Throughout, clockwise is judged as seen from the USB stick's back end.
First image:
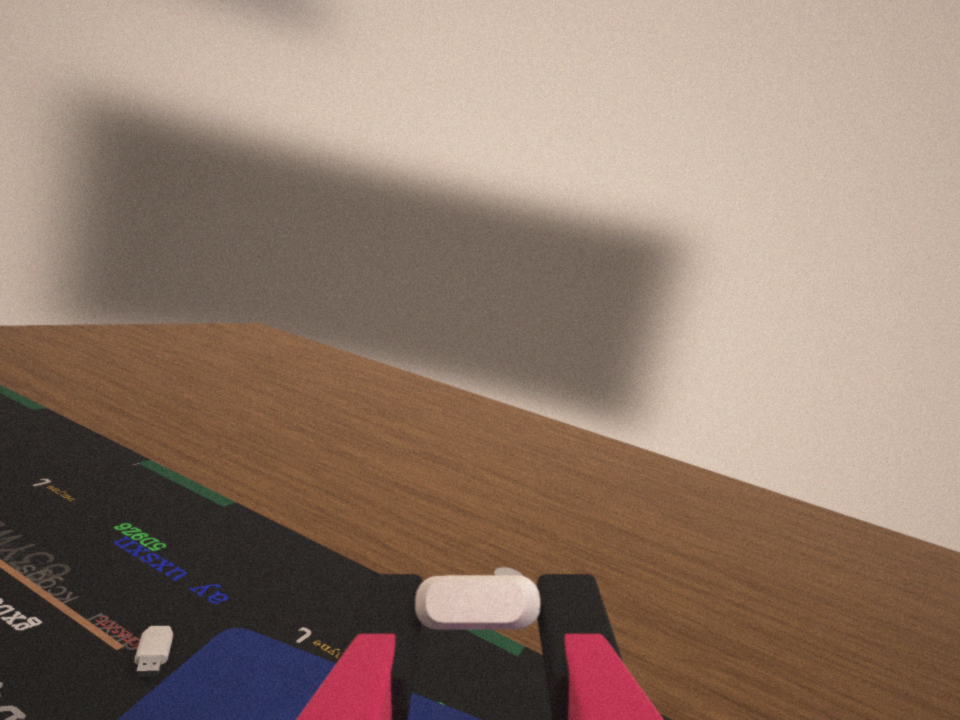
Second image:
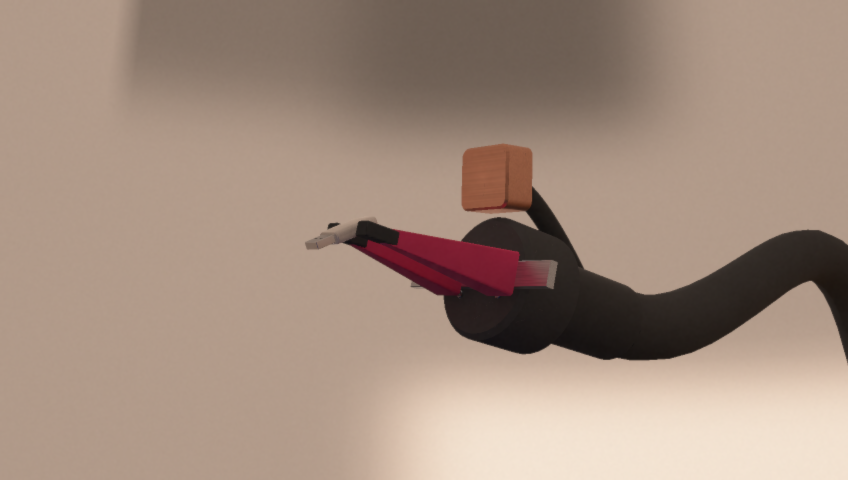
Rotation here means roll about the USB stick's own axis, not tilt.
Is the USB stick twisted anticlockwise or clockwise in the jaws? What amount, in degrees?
0°
